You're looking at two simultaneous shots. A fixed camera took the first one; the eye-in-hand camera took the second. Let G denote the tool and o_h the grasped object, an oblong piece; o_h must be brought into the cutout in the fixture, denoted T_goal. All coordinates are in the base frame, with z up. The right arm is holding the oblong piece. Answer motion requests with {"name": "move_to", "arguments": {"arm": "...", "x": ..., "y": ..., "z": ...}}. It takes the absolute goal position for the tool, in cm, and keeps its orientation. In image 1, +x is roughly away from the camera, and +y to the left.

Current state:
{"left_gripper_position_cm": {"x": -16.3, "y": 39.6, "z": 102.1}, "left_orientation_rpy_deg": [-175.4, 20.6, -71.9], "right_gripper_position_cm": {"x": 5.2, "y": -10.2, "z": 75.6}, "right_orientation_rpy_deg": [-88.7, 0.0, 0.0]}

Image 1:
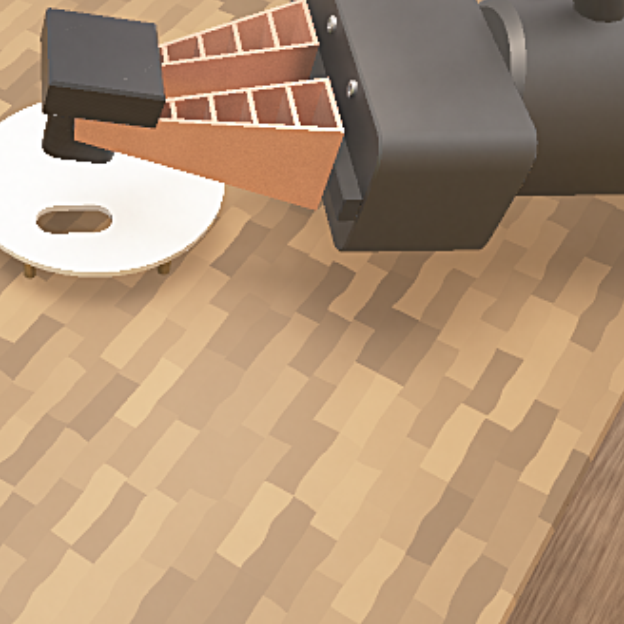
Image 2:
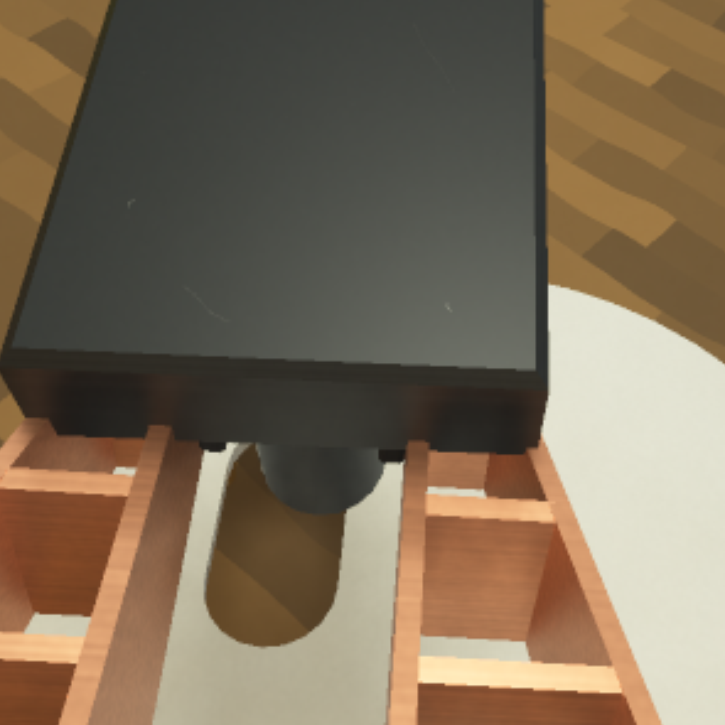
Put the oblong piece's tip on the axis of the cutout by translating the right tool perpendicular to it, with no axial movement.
{"name": "move_to", "arguments": {"arm": "right", "x": 4.6, "y": -10.1, "z": 75.6}}
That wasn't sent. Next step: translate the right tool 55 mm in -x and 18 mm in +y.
{"name": "move_to", "arguments": {"arm": "right", "x": -0.3, "y": -8.4, "z": 75.6}}
